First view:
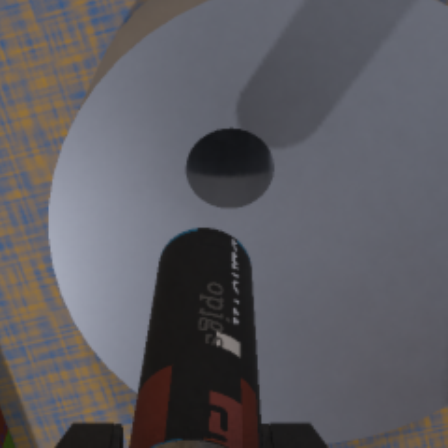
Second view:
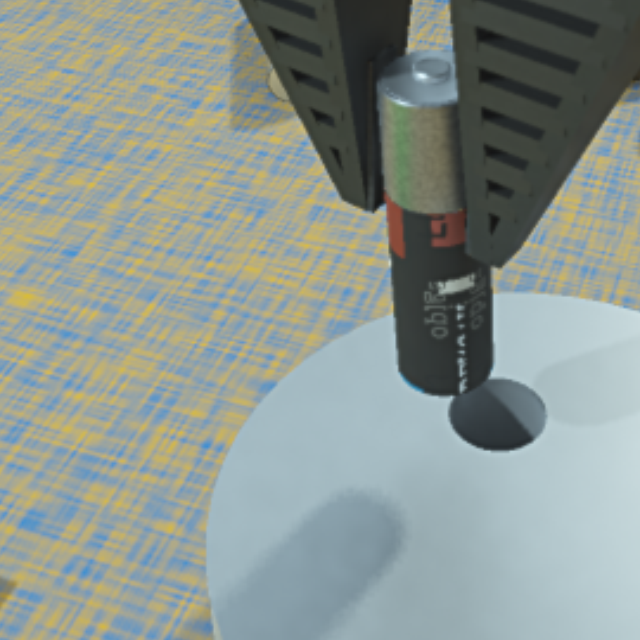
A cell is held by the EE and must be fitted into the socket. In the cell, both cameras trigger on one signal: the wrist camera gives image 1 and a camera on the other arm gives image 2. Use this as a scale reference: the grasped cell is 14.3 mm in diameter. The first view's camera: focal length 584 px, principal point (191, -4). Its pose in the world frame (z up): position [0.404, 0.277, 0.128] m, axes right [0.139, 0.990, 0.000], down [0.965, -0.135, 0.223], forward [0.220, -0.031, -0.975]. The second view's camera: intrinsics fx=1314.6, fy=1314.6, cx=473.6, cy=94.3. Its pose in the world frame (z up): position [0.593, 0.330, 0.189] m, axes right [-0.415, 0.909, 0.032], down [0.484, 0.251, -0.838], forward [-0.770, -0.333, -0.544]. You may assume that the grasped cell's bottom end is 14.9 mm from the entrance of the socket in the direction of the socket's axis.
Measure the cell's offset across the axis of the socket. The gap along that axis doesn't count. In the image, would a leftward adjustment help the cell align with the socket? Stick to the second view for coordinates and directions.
No
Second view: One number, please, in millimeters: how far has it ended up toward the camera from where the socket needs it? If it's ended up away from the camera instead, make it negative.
+4.7 mm
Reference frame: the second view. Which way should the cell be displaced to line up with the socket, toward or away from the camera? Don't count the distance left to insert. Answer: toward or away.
away
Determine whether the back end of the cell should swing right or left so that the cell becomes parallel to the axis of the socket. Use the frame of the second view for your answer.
right
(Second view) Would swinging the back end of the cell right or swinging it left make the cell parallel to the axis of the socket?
right
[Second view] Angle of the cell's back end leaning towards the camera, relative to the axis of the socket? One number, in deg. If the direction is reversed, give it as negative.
-1
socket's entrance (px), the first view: (230, 169)
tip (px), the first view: (205, 266)
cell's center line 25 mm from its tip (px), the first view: (197, 418)
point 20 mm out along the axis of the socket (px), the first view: (238, 240)
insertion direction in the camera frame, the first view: [0.00, -0.22, 0.97]
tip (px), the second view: (446, 363)
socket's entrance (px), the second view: (497, 413)
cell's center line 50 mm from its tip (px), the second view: (432, 75)
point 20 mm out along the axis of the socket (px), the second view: (503, 318)
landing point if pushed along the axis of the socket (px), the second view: (444, 433)
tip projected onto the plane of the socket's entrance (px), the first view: (203, 210)
